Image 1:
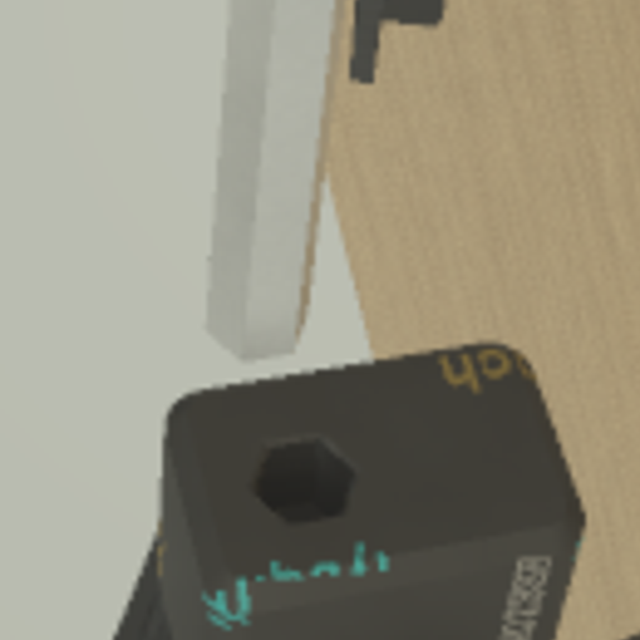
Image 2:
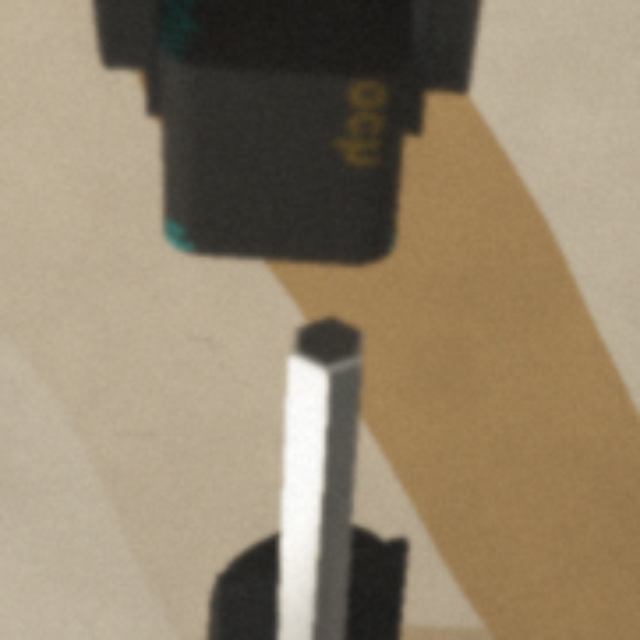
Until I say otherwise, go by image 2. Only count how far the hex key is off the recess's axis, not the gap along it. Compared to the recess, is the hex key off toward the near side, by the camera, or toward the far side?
Toward the near side, 2.9 mm.
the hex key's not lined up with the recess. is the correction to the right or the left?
to the left
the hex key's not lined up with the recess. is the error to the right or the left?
to the right
